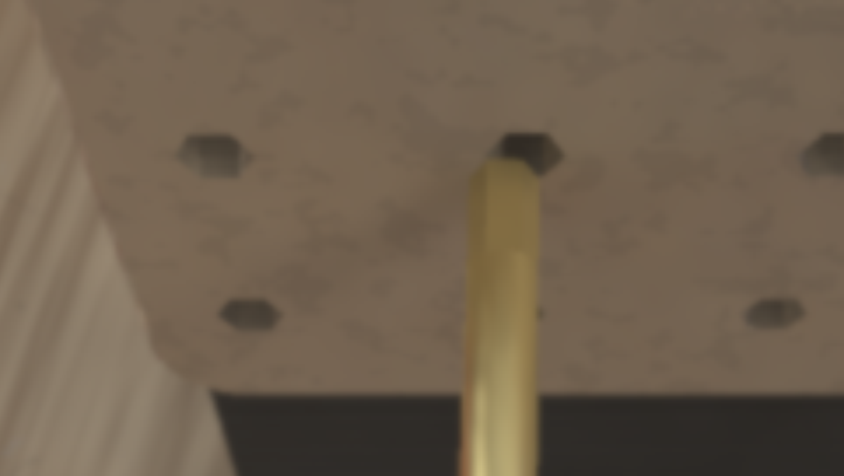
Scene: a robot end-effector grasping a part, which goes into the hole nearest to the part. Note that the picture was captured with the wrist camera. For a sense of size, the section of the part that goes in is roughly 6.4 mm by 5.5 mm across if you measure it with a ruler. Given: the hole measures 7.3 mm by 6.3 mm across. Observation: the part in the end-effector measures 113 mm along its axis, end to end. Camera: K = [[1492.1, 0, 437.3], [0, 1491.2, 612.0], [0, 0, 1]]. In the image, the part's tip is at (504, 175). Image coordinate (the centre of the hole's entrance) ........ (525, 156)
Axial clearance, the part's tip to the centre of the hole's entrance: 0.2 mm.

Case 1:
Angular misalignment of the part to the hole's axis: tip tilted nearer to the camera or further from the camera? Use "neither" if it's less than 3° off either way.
neither
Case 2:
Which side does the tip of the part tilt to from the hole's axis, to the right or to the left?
Right
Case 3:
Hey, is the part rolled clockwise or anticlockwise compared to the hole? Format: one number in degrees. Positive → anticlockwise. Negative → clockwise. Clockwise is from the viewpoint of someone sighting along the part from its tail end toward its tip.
0
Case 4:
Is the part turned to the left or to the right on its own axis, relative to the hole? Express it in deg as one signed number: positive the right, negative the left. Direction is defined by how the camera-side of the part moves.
0
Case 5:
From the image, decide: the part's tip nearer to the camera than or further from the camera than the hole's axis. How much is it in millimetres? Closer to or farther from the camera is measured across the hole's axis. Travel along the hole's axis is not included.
Further, 2.4 mm
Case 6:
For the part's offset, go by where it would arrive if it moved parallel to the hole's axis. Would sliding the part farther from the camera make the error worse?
Yes
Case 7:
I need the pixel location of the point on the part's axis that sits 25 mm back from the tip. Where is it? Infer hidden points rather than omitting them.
(499, 422)
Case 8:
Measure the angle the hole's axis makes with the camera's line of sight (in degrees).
53°
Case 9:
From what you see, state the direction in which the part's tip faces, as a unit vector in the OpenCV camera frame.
[0.03, -0.94, 0.34]
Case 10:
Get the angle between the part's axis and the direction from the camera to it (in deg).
54°
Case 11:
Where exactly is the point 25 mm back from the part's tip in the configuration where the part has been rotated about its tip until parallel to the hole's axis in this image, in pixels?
(508, 423)
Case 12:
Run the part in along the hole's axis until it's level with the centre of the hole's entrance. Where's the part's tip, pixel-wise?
(504, 173)
